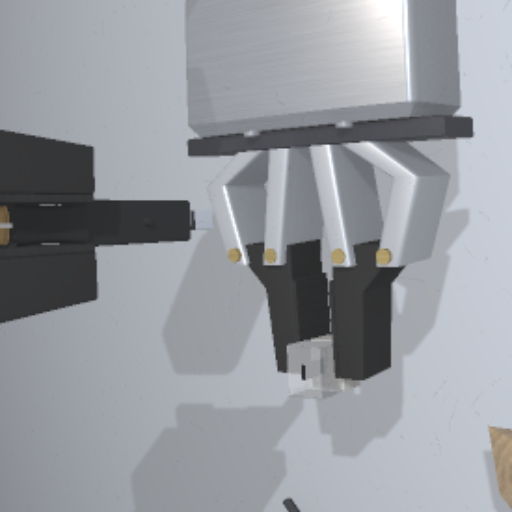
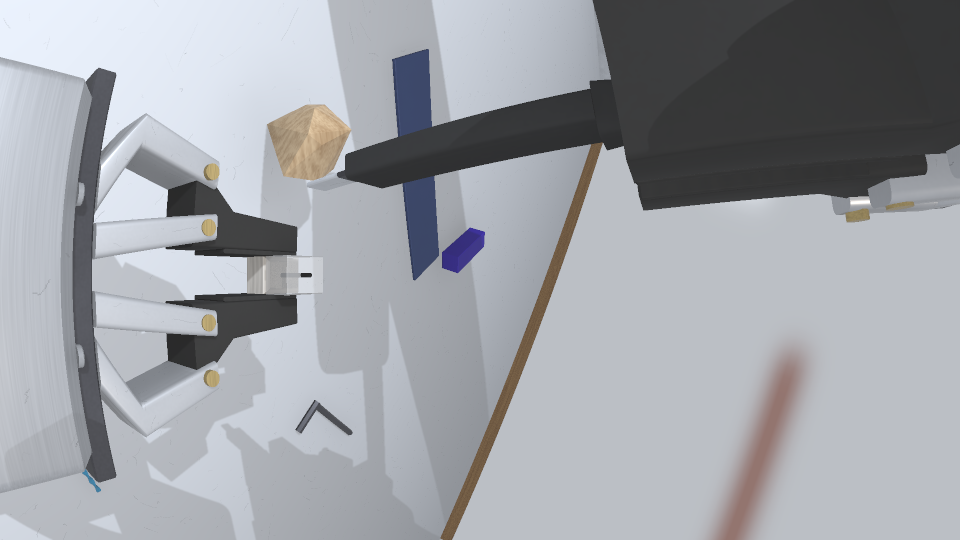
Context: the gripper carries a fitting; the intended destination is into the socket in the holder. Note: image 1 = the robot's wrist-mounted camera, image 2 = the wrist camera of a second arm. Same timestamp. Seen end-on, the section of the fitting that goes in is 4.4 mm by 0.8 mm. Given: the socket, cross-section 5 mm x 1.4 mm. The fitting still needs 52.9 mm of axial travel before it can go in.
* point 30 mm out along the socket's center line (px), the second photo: (380, 275)
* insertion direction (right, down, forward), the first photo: [0.44, -0.04, 0.90]
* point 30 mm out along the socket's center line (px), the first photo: (238, 391)
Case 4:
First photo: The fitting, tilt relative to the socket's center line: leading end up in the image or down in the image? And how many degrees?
up, 1°
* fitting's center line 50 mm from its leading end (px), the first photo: (48, 224)
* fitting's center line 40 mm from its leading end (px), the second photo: (574, 121)
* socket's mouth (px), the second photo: (306, 275)
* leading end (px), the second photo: (316, 186)
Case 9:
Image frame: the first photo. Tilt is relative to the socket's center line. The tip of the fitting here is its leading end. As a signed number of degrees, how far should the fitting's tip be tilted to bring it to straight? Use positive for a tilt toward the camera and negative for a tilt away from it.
+5°
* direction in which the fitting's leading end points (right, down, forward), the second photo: [-0.90, 0.09, 0.41]
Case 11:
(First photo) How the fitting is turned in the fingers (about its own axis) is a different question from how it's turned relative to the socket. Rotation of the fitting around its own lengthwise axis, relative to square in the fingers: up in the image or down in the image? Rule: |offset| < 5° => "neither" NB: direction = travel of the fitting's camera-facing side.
neither
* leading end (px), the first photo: (211, 219)
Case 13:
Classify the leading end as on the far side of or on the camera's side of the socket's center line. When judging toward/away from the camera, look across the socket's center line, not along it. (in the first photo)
camera's side
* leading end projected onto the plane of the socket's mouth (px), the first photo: (336, 216)
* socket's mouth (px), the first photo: (303, 372)
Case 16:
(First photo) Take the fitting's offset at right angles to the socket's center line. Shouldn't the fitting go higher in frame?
No
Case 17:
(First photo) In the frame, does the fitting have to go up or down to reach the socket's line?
It has to go down in the frame.
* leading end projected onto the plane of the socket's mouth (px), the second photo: (174, 218)
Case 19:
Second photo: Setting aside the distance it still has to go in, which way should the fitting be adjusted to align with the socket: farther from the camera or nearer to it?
Farther
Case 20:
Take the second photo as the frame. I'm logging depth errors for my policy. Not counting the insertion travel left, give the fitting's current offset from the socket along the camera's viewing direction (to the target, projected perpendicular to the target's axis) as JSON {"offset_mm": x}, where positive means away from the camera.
{"offset_mm": -44.8}
